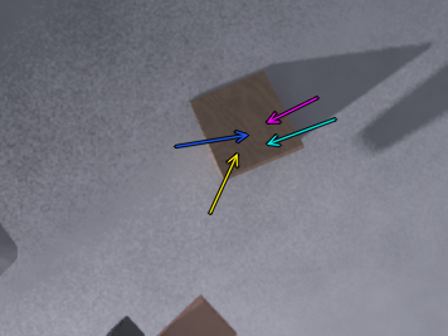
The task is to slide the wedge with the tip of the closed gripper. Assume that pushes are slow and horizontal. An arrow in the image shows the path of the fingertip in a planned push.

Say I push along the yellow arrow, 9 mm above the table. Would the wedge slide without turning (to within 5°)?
No
